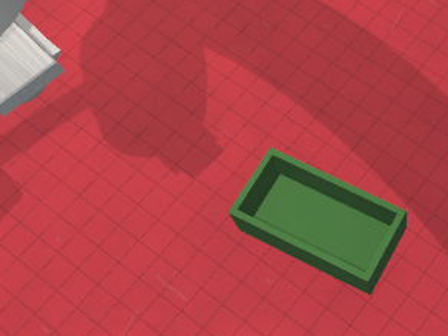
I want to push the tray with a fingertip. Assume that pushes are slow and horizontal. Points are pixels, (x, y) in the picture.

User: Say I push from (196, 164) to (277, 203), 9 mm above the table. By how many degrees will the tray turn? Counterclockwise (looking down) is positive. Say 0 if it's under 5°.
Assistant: 0
